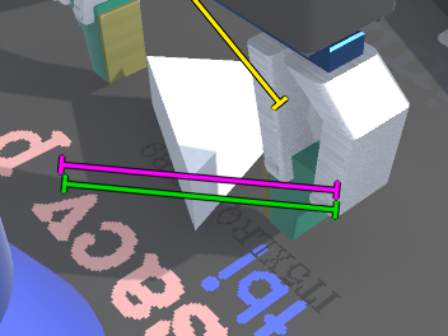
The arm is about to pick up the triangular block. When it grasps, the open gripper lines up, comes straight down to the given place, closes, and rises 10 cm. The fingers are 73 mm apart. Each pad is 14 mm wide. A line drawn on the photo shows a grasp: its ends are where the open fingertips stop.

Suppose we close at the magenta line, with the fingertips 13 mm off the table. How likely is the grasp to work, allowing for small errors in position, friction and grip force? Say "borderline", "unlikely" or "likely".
likely
